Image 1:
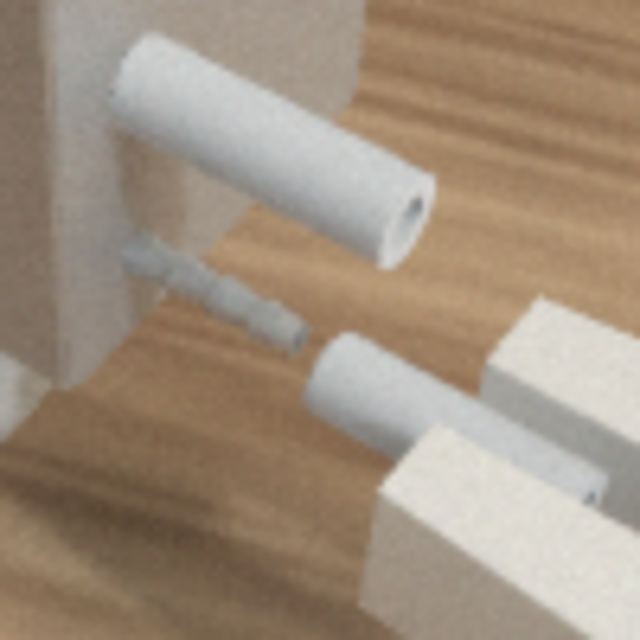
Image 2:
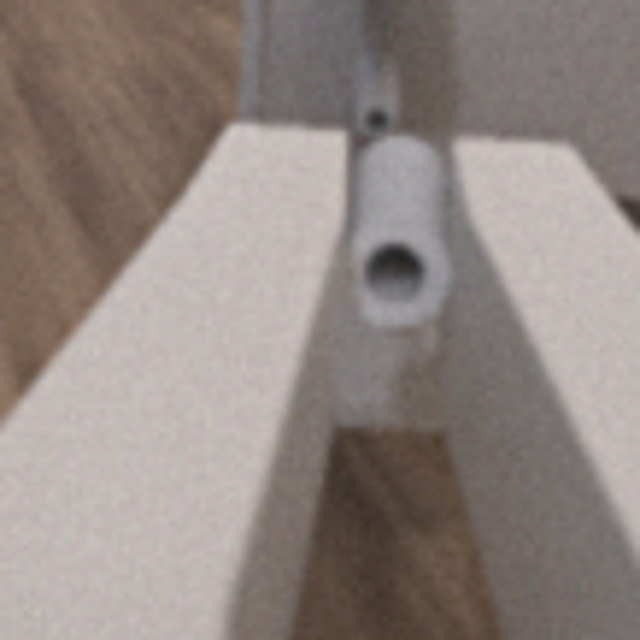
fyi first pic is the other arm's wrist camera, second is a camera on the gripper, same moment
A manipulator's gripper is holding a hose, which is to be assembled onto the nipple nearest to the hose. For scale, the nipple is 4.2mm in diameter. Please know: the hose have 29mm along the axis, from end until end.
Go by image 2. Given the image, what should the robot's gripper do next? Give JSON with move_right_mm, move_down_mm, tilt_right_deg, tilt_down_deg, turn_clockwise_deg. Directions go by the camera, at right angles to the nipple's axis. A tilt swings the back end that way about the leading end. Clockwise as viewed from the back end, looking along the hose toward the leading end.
{"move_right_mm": -1.9, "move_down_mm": -5.1, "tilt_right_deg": 1, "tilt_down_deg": 2, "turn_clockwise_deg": 0}
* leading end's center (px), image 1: [328, 371]
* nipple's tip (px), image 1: [299, 340]
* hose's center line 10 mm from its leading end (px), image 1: [414, 419]
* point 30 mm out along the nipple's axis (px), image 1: [574, 492]
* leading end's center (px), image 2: [398, 182]
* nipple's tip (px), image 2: [377, 120]
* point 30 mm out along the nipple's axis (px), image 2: [378, 215]
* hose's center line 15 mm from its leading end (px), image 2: [396, 226]
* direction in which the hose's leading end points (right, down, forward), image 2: [0.03, -0.19, 0.98]
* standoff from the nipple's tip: 2.2 mm
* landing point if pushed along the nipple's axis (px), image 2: [398, 176]
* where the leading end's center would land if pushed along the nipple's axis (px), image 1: [309, 360]
